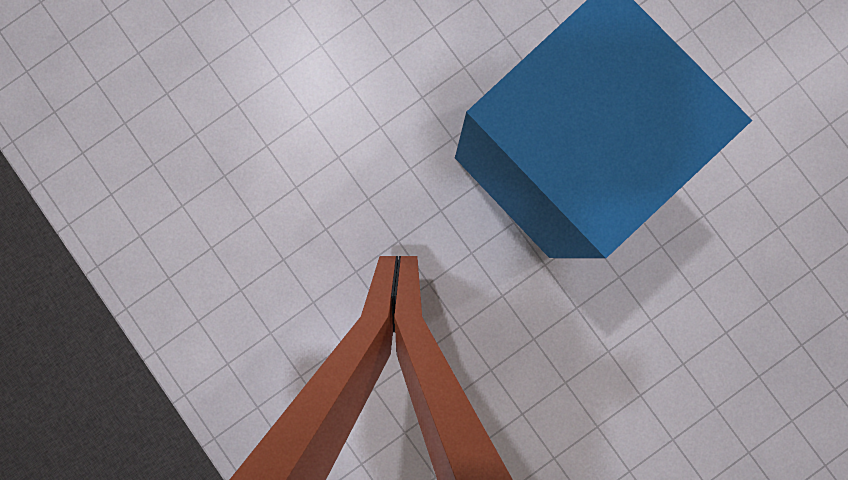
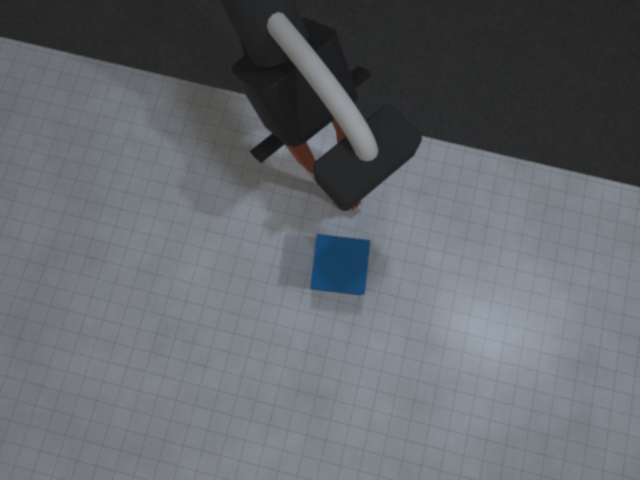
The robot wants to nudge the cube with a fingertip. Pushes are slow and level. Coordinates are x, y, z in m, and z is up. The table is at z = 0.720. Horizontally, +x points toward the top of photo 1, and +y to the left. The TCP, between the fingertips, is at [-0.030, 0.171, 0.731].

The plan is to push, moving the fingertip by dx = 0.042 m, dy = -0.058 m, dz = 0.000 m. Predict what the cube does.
It slides along with almost no turn.

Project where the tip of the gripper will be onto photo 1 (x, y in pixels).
[574, 146]

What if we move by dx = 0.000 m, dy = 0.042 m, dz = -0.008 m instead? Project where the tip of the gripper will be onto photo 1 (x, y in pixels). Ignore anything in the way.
[280, 272]

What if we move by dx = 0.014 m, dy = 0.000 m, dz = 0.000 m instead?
[399, 232]
